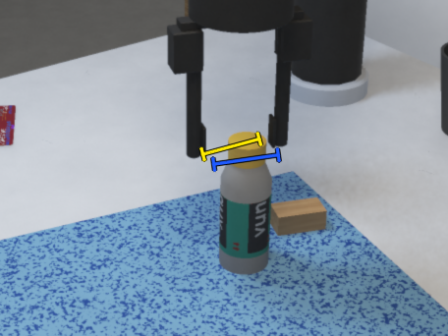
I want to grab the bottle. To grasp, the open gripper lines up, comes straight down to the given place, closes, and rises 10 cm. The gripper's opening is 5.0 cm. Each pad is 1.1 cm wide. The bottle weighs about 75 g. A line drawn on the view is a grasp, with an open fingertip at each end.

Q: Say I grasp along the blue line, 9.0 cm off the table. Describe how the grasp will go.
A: It's held firmly, and lifts cleanly.
